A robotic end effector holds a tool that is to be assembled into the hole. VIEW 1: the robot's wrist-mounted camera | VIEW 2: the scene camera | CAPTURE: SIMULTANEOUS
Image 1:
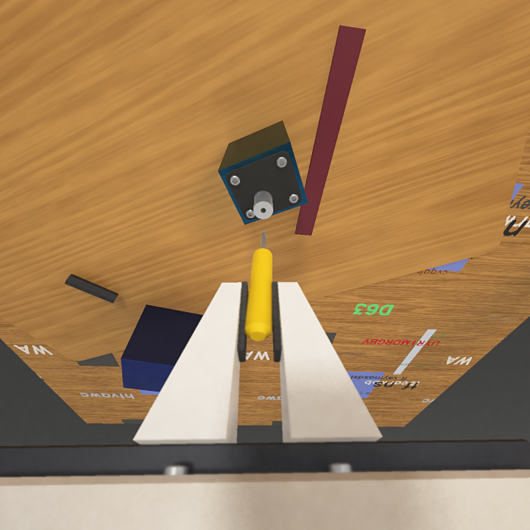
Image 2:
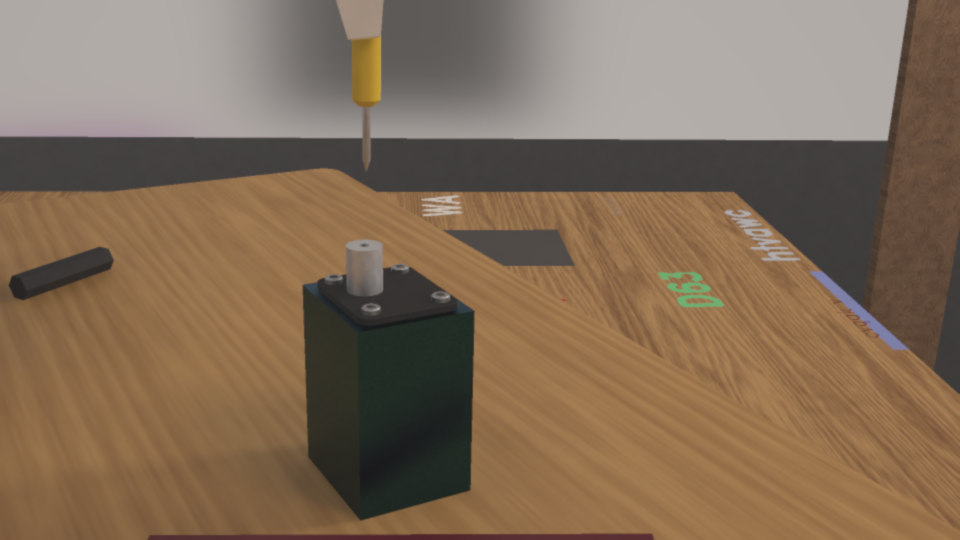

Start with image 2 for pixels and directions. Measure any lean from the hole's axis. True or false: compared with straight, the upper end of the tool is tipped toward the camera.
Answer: False
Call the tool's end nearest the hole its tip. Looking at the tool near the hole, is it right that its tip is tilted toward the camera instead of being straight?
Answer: Yes
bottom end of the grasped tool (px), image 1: (264,230)
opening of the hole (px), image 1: (263,210)
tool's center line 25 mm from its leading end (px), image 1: (262,258)
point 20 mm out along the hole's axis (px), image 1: (263,227)
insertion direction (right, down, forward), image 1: [-0.01, -0.63, 0.78]
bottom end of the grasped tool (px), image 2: (366,171)
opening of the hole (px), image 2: (364,245)
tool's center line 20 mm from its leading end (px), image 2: (366,109)
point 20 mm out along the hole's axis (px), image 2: (363,187)
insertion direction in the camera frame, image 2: [-0.02, 0.94, 0.34]
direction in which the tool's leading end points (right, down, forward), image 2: [-0.03, 0.95, 0.30]
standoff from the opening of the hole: 25.6 mm
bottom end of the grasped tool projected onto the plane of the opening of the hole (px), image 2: (367,245)
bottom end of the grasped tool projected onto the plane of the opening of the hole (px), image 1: (263,209)
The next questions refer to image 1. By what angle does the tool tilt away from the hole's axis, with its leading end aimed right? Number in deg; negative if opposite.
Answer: 2.3
